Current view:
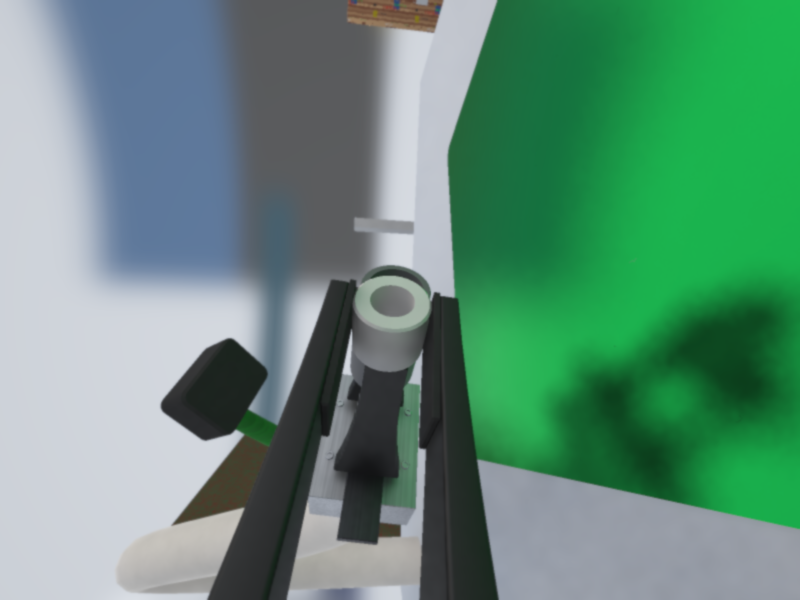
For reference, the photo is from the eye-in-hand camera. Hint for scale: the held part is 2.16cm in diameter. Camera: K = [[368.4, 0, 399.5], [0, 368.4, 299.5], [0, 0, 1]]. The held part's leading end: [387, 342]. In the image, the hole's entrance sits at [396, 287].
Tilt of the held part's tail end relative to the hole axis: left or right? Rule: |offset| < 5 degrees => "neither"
neither
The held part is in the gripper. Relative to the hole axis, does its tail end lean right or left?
Left
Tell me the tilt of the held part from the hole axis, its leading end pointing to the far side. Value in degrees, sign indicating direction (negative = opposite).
0
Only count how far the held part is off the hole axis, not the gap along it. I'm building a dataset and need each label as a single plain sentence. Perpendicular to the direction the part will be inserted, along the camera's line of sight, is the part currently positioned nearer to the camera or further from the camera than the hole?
It is positioned nearer to the camera.
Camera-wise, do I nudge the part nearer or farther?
farther
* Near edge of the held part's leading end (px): [382, 371]
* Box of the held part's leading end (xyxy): [351, 316, 422, 371]
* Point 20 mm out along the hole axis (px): [403, 245]
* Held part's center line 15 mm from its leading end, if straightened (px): [393, 308]
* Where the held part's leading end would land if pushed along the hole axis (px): [384, 358]
